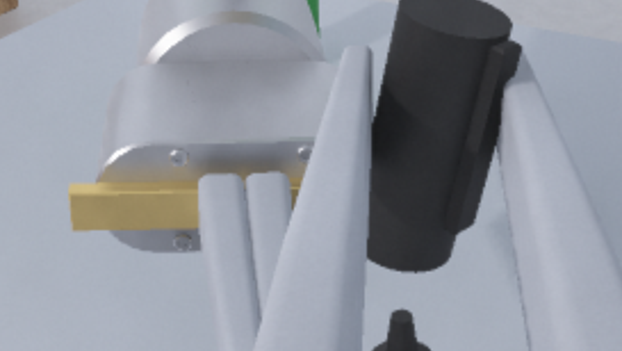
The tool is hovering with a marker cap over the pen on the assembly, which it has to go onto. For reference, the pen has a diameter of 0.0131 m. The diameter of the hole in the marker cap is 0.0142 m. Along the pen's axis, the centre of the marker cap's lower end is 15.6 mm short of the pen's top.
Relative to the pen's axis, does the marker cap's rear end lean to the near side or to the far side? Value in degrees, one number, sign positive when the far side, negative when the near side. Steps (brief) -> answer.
If it were straight, the marker cap would be seen about 57° from end-on
It's seen about 56° from end-on
Its rear end leans 57 - 56 = 1° to the near side, so its leading end points to the far side
Answer: -1
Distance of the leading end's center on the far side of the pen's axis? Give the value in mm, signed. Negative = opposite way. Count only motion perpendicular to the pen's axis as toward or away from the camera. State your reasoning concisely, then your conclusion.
Leading end at (400, 242), pen at (401, 315)
Gap along the axis ≈ 15.6 mm
Pushed straight on, it lands at (400, 315)
Its miss has a component of 0.1 px to the near side
Scale that way ≈ 3.4 px/mm
Offset = 0.1 / 3.4 = 0.0 mm
Answer: 0.0
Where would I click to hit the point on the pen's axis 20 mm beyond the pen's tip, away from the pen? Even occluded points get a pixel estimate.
(401, 220)
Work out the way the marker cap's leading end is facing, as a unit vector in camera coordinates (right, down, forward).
[-0.20, 0.90, 0.38]
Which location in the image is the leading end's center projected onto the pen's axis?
(401, 242)
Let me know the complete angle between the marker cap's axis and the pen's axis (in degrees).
11
